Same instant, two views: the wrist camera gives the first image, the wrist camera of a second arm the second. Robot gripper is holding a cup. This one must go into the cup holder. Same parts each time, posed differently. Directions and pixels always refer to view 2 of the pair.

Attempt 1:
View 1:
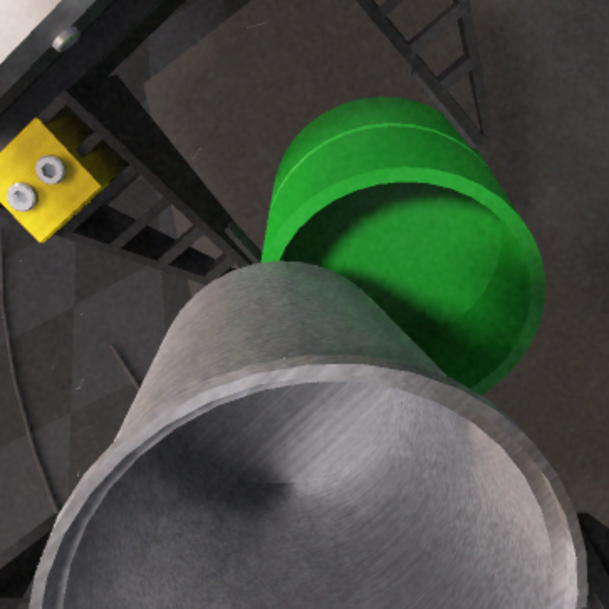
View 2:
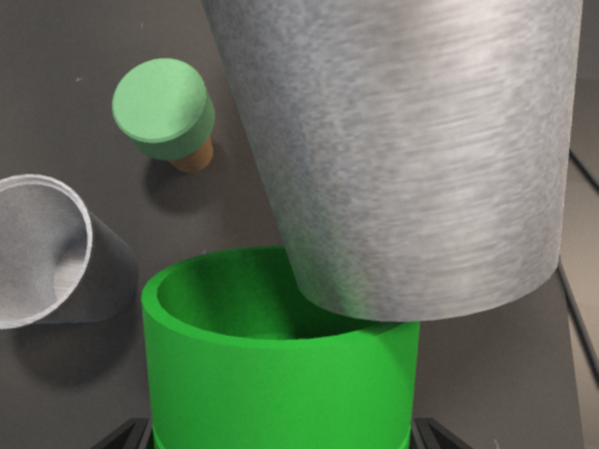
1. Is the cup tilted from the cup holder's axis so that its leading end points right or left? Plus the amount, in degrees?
12° right
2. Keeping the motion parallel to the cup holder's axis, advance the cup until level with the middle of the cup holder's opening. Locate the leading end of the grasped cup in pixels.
(412, 293)

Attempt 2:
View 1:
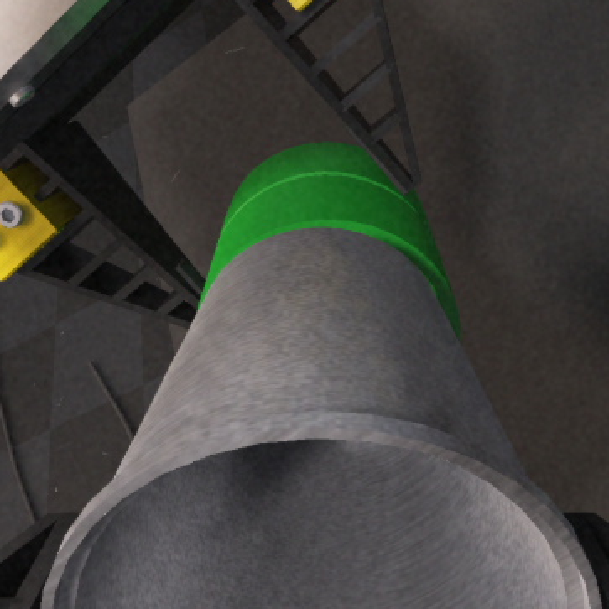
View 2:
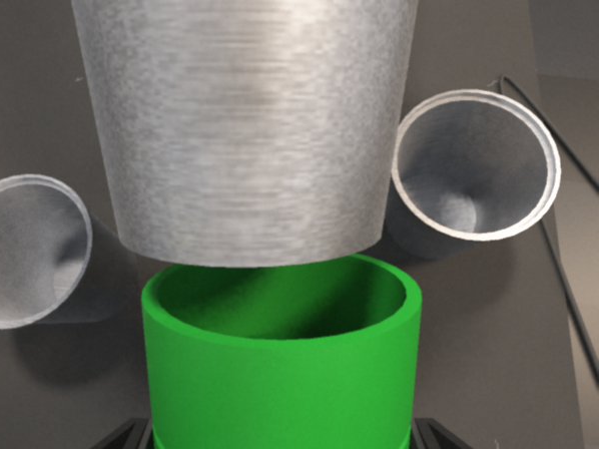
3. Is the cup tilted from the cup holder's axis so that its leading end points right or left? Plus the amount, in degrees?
0°
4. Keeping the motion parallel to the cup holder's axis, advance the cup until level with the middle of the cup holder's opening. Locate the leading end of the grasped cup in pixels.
(254, 296)

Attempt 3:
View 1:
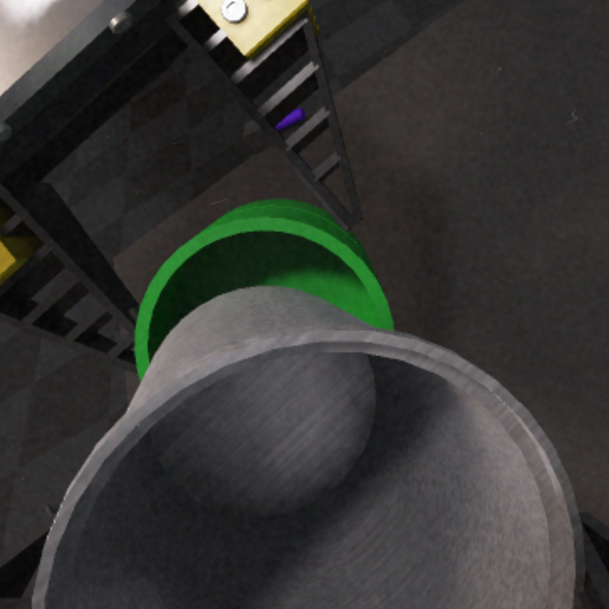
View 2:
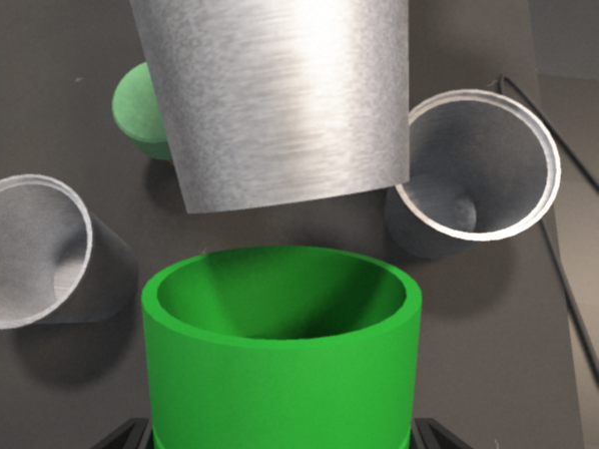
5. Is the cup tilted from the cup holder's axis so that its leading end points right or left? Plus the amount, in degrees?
8° right
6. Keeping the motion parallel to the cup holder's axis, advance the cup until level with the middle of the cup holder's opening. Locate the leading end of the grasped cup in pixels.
(296, 273)
